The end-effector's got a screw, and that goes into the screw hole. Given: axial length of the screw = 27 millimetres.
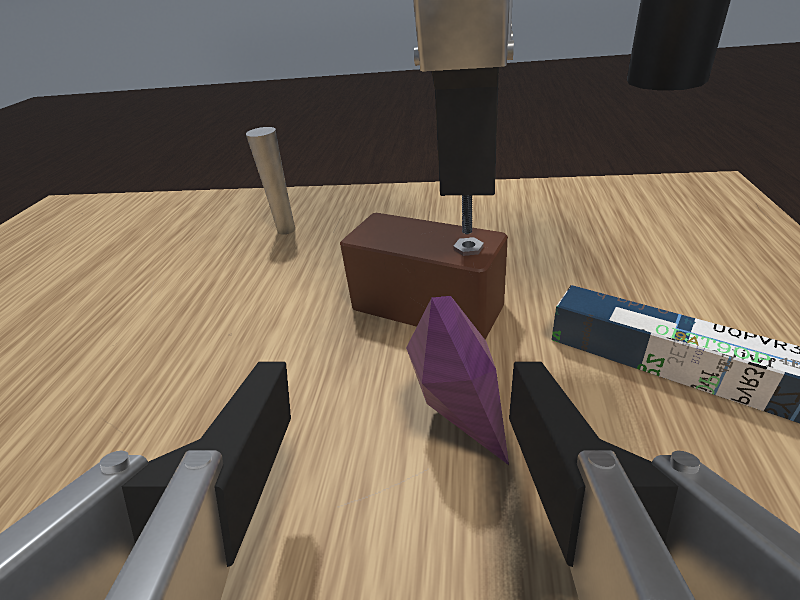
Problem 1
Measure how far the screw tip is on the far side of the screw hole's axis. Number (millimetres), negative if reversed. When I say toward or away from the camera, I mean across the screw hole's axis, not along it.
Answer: -0.6
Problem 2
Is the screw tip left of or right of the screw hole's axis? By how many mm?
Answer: Left, 0.5 mm
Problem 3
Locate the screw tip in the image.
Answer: (467, 232)
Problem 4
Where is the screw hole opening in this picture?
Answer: (468, 244)
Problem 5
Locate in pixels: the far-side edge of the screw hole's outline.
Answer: (468, 241)
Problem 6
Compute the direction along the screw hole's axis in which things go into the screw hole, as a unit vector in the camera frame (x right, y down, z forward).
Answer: [0.09, 0.80, 0.60]
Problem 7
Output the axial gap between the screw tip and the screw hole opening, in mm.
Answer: 5.9 mm
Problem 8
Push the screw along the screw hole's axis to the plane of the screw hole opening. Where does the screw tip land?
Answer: (467, 245)
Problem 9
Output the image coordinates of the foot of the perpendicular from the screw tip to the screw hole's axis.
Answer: (468, 231)
